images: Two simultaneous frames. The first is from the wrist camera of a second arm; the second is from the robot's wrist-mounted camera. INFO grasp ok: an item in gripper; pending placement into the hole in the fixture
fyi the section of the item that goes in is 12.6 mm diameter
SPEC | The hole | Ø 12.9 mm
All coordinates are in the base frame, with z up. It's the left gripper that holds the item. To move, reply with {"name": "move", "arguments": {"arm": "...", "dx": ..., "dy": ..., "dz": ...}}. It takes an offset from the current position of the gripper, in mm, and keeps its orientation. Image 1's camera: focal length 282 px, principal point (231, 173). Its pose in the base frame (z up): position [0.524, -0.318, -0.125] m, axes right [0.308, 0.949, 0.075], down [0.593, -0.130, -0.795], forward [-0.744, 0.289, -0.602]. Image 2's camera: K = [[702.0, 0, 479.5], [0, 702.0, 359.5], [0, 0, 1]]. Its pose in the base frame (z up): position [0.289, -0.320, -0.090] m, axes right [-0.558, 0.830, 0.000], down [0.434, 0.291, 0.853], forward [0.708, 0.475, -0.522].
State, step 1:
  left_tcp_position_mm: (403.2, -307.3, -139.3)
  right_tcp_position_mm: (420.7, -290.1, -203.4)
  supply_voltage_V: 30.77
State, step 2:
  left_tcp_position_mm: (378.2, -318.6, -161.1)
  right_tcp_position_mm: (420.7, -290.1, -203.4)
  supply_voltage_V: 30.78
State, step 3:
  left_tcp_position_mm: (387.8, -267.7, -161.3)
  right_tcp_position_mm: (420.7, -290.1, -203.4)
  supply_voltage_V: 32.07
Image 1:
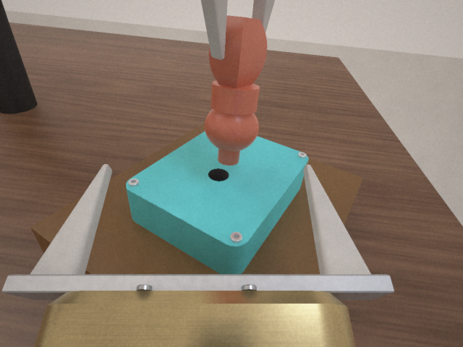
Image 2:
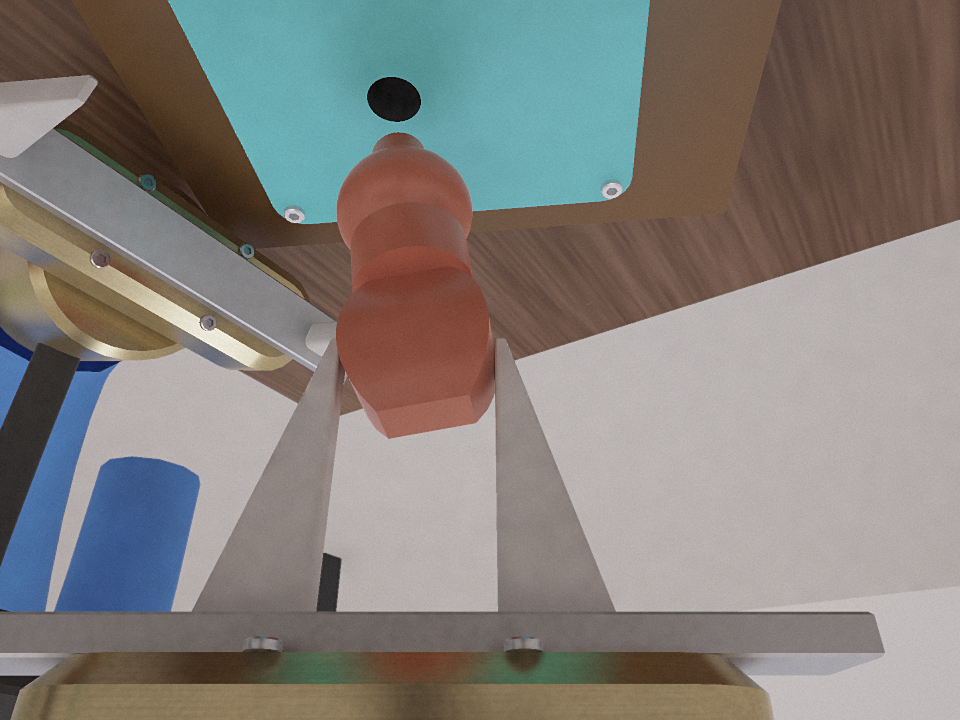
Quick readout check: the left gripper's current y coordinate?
-267.7 mm
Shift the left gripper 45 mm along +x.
{"name": "move", "arguments": {"arm": "left", "dx": 45.0, "dy": 0.0, "dz": 0.0}}
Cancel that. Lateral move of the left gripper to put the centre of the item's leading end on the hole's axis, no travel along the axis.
{"name": "move", "arguments": {"arm": "left", "dx": -3.8, "dy": -4.1, "dz": 0.0}}
